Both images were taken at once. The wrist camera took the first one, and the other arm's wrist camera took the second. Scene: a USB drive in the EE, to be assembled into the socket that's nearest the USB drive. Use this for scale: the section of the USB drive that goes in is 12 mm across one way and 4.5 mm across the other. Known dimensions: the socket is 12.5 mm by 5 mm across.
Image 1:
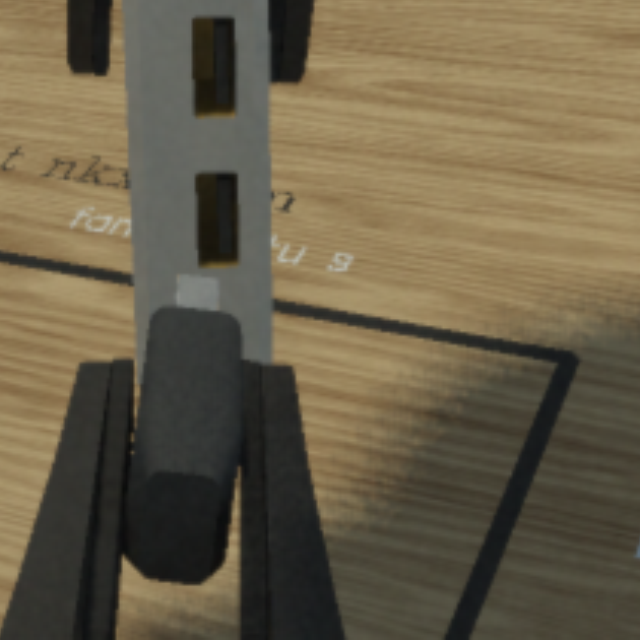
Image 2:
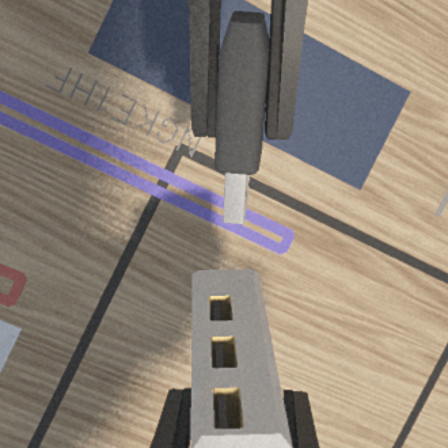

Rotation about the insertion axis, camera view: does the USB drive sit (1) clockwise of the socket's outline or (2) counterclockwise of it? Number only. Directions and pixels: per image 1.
1
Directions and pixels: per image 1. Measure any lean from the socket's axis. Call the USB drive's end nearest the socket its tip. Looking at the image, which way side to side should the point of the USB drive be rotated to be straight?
Left
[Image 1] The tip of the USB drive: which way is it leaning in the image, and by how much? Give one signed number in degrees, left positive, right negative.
-2.3°
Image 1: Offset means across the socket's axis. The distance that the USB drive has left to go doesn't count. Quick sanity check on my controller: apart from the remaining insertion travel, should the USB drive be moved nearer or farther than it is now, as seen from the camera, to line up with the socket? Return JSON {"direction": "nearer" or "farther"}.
{"direction": "nearer"}
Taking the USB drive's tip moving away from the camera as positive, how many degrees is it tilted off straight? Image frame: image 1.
8.3°
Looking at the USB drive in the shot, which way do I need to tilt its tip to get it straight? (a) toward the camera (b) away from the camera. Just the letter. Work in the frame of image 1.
a
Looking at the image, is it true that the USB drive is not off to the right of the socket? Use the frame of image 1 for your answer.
Yes
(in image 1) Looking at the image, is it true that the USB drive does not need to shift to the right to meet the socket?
No
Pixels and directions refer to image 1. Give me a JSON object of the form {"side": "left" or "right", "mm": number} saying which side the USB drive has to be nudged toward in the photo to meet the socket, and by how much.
{"side": "right", "mm": 3}
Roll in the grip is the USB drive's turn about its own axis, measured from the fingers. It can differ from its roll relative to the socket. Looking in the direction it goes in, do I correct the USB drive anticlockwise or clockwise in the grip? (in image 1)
anticlockwise
